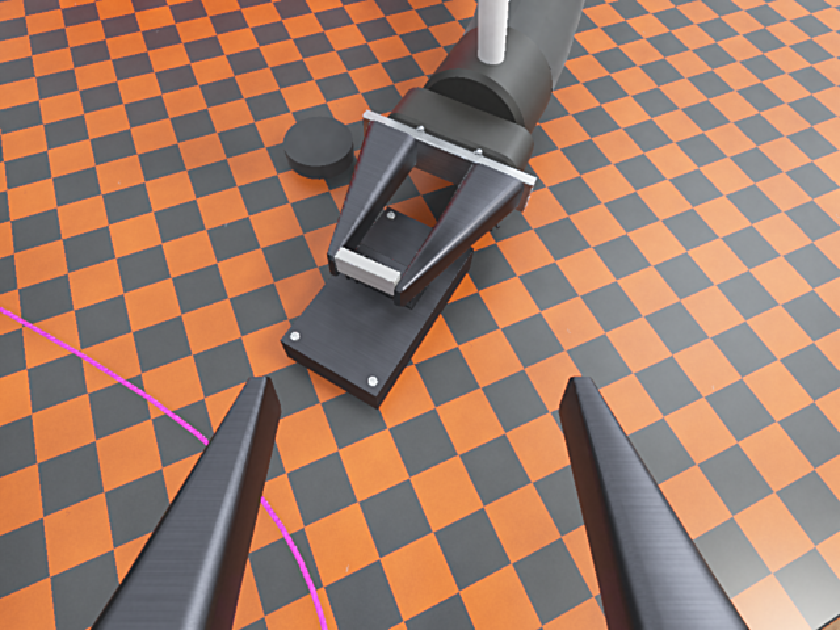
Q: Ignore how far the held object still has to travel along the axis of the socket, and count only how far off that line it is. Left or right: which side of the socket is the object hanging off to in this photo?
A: left
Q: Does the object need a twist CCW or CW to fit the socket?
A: It needs a 4° twist CW.
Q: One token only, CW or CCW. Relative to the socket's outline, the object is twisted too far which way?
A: CCW
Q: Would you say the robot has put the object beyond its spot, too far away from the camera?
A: No
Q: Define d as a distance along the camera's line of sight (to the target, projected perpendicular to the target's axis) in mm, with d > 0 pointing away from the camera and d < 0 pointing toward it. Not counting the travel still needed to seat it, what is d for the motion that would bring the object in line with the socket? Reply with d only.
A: 14
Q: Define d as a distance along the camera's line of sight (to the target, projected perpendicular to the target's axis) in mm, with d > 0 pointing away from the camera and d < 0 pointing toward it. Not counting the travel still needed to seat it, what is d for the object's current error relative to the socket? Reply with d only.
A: -14
